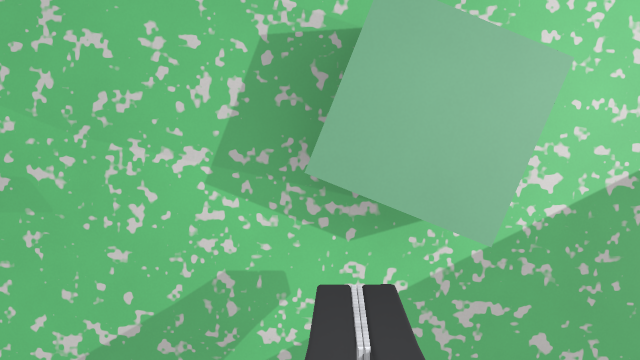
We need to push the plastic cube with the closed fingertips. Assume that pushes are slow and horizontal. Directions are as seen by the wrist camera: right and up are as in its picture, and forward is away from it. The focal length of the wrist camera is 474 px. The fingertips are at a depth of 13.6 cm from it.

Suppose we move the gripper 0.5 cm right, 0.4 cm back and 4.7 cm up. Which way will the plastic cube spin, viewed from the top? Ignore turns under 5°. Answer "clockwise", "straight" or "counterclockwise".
clockwise
